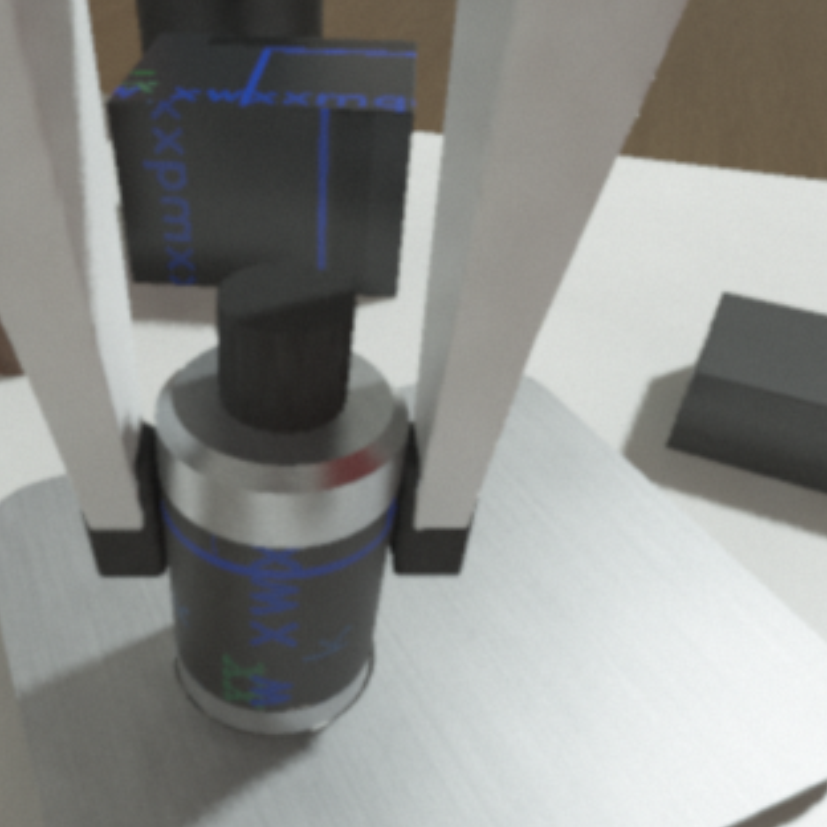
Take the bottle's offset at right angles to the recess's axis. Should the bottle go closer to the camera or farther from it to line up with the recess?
Farther

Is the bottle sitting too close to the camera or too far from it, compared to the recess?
Too close

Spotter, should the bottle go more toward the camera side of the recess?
No

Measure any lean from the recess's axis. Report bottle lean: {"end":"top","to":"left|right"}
{"end":"top","to":"right"}

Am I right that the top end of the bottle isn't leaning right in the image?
No
